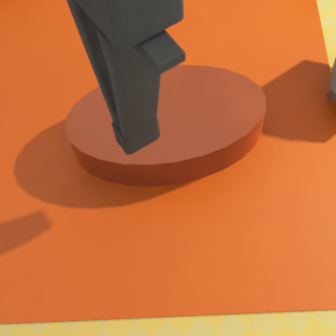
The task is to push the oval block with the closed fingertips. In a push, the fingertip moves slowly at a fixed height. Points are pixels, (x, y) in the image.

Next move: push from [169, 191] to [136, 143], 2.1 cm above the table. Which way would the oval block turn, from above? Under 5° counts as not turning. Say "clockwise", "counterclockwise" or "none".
clockwise
